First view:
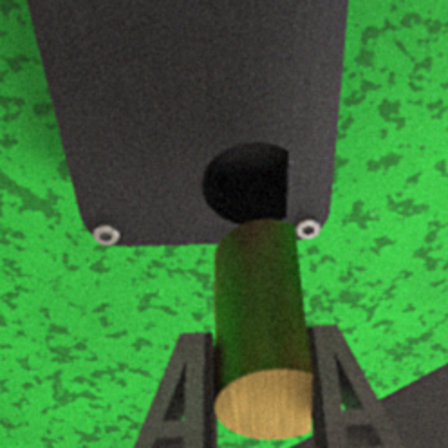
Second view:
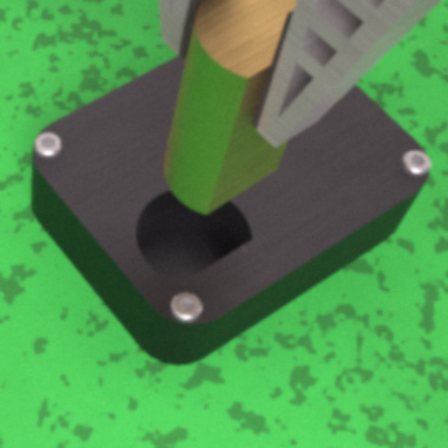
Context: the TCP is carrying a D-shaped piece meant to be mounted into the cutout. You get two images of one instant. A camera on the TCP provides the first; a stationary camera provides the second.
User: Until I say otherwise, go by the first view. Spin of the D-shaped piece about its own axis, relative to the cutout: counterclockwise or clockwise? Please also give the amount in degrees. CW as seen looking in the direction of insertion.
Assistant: 2° counterclockwise
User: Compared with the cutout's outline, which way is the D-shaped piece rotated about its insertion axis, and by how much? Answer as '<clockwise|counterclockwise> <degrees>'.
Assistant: counterclockwise 2
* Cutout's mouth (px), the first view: (254, 186)
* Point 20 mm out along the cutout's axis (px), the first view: (258, 243)
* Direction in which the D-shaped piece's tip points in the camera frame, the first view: [-0.07, -0.75, 0.66]
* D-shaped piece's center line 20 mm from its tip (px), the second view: (240, 103)
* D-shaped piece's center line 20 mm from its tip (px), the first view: (270, 328)
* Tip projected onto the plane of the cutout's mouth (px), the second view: (199, 238)
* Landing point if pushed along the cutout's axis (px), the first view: (260, 185)
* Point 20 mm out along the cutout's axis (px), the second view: (210, 181)
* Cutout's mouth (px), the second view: (194, 235)
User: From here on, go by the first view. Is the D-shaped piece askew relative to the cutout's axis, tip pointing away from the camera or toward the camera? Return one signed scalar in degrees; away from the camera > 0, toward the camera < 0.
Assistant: 0
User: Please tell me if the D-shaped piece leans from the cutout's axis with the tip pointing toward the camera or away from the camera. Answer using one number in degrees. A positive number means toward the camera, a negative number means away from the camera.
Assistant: 0
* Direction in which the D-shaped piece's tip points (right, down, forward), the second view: [-0.02, 0.48, 0.87]
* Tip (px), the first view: (265, 258)
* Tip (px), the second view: (220, 170)
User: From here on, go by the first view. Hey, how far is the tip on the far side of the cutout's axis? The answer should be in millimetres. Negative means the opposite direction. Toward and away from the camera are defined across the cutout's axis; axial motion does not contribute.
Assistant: -0.3
